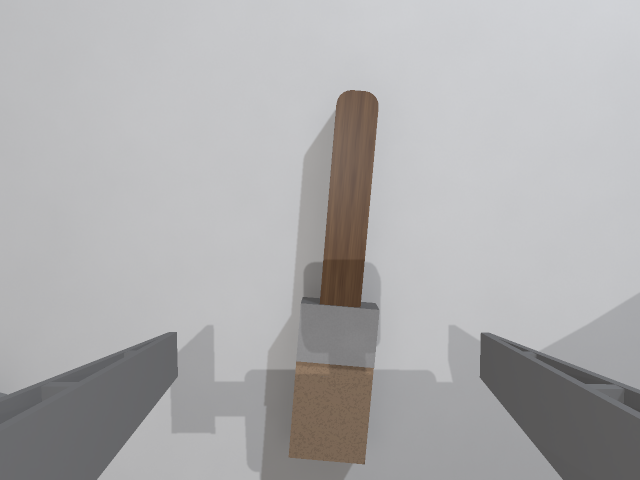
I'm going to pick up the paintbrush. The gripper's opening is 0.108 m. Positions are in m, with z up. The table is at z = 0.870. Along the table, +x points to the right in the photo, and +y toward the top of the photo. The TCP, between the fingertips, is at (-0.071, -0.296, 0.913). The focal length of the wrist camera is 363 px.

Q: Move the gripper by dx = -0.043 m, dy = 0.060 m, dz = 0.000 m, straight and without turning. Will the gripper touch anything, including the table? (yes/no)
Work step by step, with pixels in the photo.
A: Path of the gripper's tip: (327, 354) to (203, 185)
Height above the table: 0.043 m to 0.043 m
Nothing is in the way.
Answer: no

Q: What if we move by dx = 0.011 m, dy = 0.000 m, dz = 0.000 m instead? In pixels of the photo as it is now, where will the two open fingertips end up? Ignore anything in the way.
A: (206, 354) and (510, 355)

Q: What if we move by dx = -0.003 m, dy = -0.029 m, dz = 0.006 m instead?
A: (165, 440) and (477, 442)

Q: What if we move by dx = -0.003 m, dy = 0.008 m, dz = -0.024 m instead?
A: (192, 315) and (448, 315)
